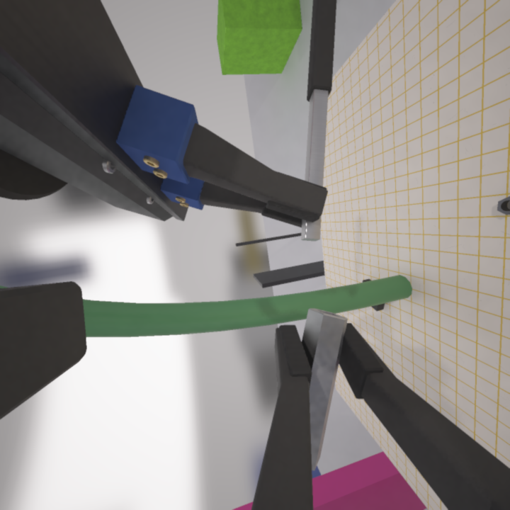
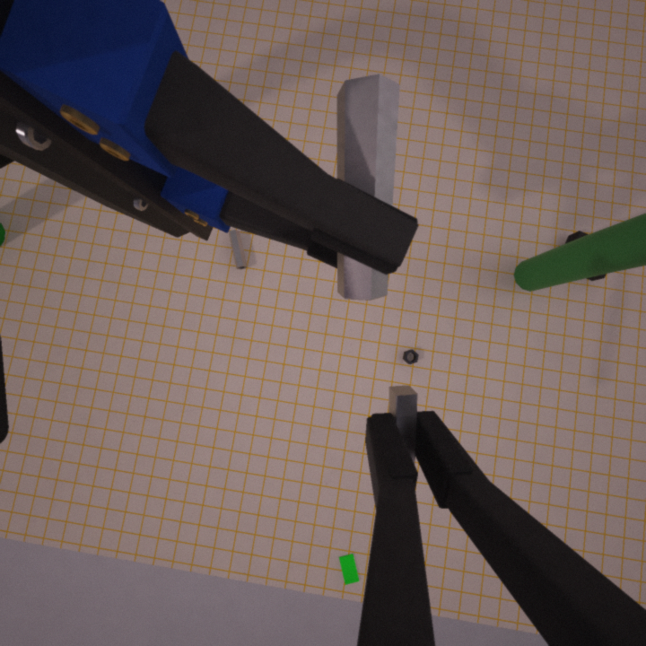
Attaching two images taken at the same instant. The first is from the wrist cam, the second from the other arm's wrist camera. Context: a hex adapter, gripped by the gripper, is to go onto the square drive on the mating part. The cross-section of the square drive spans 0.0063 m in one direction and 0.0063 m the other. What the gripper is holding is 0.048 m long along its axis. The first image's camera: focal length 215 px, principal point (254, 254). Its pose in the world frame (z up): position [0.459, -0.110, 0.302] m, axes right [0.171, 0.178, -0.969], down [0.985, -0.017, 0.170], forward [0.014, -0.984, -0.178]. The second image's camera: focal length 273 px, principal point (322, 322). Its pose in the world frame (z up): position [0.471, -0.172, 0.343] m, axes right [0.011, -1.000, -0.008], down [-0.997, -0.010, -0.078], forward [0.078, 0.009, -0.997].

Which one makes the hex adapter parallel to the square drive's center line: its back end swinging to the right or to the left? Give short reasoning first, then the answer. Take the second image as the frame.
Leading end at (361, 294)
30 mm back along its center line: (364, 176)
If it were straight, that would be at (361, 181)
The difference has a component of 4.6 px to the right
At about 3.94 px/mm, that's 4.6 / 3.94 = 1.2 mm
Its back end leans asin(1.2 / 30) = 2° that way, so its leading end points to the left
Answer: left

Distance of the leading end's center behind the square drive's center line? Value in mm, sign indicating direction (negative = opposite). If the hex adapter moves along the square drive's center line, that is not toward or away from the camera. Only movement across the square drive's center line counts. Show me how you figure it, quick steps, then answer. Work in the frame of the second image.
The second image: leading end at (361, 294), square drive at (402, 390)
The first image: leading end at (328, 313), square drive at (310, 239)
Let g be the gap along the axis, d the offset away from the second image's camera, and s the offset to the right in the second image
s ≈ -12.0 mm
In the second image it looks 25.5 mm out along the axis: 0.92 g + 0.4 d + 0.03 s = 25.5
In the first image it looks 7.8 mm across the axis (right is positive): 0.81 d - 0.59 s = 7.8
Solving: g = 27.7 mm, d = 0.9 mm
Answer: 0.9

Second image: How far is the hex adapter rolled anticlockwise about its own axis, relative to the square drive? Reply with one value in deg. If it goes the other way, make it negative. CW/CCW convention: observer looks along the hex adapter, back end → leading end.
5

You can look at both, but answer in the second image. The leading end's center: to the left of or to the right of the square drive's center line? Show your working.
Leading end at (361, 294), square drive at (402, 390)
Gap along the axis ≈ 27.8 mm
Pushed straight on, it lands at (361, 386)
Its miss has a component of 41.3 px to the left
Scale that way ≈ 3.45 px/mm
Offset = 41.3 / 3.45 = 12.0 mm
Answer: left

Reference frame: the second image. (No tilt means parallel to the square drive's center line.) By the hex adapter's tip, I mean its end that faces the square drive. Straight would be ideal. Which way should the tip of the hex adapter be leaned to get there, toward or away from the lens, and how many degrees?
Toward the lens, 9°

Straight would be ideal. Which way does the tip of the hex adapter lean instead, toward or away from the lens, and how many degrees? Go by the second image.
Away from the lens, 9°
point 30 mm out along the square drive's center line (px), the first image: (305, 312)
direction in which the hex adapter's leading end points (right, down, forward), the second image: [0.02, 0.94, 0.34]
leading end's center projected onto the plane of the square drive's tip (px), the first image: (332, 236)

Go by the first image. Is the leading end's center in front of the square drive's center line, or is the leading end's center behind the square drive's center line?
in front
